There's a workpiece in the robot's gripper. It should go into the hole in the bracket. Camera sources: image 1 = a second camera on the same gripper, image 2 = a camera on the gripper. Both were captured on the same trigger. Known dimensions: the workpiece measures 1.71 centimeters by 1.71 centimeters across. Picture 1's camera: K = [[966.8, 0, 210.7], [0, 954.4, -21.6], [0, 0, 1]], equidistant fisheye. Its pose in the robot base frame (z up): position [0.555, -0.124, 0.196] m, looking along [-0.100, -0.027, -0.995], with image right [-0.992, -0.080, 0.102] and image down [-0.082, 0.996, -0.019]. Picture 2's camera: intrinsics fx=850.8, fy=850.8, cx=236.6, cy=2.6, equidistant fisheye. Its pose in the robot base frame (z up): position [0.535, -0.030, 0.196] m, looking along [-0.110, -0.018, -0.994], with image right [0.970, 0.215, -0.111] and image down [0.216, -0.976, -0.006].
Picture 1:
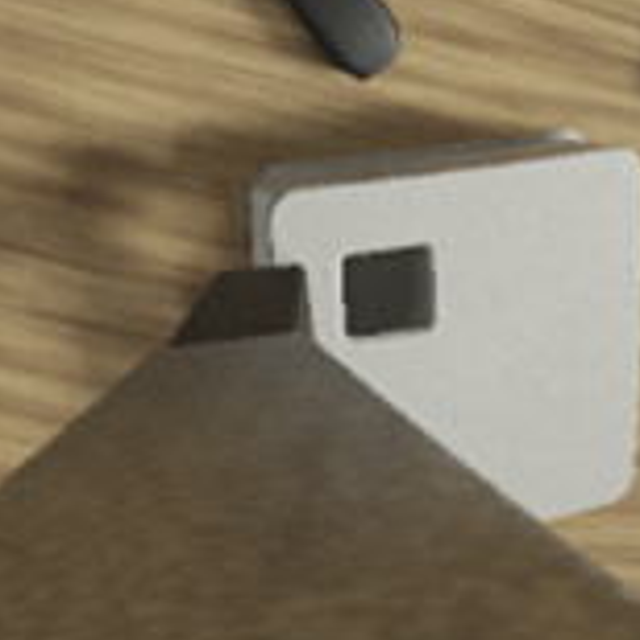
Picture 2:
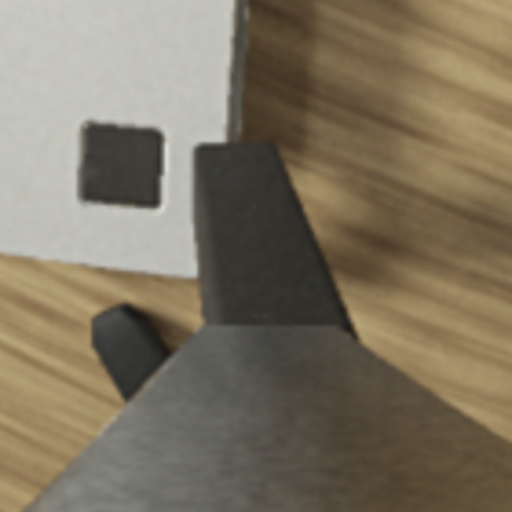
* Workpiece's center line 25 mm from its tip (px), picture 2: [247, 233]
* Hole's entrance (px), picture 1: [387, 293]

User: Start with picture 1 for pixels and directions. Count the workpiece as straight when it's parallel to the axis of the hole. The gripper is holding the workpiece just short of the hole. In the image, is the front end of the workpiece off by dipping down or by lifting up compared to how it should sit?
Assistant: down

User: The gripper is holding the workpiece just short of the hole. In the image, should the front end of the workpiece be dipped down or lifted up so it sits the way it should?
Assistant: up
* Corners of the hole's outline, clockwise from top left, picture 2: [83, 122], [165, 130], [160, 212], [80, 203]

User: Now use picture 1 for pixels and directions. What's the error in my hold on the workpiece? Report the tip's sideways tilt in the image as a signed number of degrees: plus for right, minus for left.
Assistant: 12°

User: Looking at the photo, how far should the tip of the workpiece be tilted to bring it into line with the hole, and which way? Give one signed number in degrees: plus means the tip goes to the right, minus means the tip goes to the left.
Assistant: -12°
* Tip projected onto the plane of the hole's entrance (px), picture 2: [236, 180]
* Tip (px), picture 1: [264, 312]
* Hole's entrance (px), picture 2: [122, 167]
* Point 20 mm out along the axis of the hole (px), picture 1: [420, 327]

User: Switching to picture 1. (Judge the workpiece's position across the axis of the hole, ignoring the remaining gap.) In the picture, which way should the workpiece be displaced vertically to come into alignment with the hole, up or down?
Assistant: Up

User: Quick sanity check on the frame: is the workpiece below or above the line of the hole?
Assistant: Below
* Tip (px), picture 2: [234, 183]
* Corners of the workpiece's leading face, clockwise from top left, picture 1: [211, 272], [305, 261], [316, 351], [223, 361]
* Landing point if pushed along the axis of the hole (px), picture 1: [261, 307]
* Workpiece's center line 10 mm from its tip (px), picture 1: [260, 324]
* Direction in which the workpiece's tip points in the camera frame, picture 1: [0.11, 0.14, 0.98]

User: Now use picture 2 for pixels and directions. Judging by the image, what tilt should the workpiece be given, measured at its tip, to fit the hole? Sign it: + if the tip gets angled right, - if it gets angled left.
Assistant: 11°
